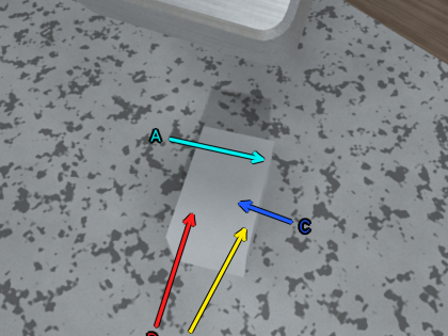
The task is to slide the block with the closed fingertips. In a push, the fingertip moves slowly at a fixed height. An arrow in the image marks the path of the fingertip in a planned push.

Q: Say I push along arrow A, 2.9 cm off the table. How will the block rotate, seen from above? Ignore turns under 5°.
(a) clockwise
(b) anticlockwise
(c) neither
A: a
